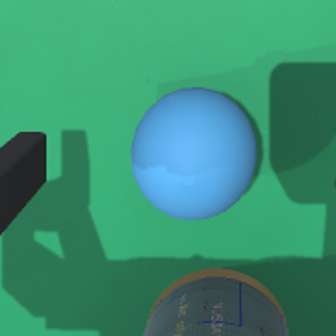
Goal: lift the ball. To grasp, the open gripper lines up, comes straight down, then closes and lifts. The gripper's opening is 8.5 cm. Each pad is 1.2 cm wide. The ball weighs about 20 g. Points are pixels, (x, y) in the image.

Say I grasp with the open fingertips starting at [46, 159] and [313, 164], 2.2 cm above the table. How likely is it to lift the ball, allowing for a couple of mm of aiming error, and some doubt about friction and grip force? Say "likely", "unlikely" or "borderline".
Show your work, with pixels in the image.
Way in: clear.
The fingers overlap it by 1.8 cm from their tips.
Width at the pads: 3.9 cm
Once gripped, the pads press on it about 10° from head-on.
Weight: about 20 g
Center of mass: [194, 151], 0.3 cm horizontally from the middle of where it's gripped
The pads can hold that.
Answer: likely
